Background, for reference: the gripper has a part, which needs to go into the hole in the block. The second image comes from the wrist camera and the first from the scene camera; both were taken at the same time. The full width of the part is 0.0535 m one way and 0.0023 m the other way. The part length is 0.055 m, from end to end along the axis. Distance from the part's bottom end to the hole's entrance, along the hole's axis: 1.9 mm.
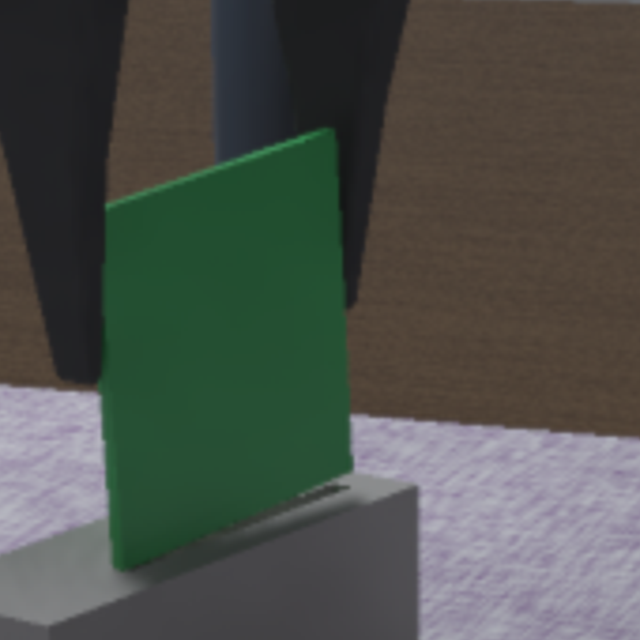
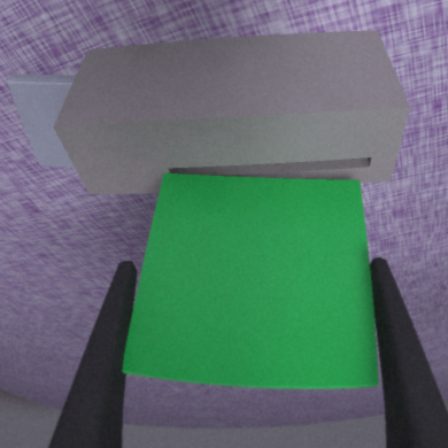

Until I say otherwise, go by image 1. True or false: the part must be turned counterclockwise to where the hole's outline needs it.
True
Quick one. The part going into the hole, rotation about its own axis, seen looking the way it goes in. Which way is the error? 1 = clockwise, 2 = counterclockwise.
1
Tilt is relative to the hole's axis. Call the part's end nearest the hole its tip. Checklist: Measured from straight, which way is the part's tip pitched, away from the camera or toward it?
The tip is pitched 3° away from the camera.
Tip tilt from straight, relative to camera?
3° away from the camera.
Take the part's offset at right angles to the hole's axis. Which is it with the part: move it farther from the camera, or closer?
Move it farther from the camera, 3.3 mm.
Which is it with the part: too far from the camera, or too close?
Too close to the camera, 3.3 mm.
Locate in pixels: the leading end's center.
x=236, y=519
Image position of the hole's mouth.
x=235, y=525
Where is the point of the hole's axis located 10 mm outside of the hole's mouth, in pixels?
x=234, y=462
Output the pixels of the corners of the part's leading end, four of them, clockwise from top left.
x=112, y=569, x=342, y=469, x=353, y=472, x=123, y=572
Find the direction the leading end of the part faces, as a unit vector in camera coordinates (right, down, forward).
[0.08, 0.94, 0.34]
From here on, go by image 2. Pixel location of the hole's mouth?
x=270, y=168
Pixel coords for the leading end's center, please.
x=261, y=179
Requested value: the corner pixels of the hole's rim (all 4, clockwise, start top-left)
x=168, y=168, x=371, y=157, x=369, y=166, x=171, y=177
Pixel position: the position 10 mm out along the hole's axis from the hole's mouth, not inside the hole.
x=271, y=198
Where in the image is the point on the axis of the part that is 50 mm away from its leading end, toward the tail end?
x=250, y=364
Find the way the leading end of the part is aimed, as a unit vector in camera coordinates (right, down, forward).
[0.07, -0.69, 0.72]
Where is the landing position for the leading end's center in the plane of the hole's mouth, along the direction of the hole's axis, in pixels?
x=261, y=174
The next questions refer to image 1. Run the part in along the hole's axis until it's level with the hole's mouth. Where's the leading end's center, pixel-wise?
x=236, y=531
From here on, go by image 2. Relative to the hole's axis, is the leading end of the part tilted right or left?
Right
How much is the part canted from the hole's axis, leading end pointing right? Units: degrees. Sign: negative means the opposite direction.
4
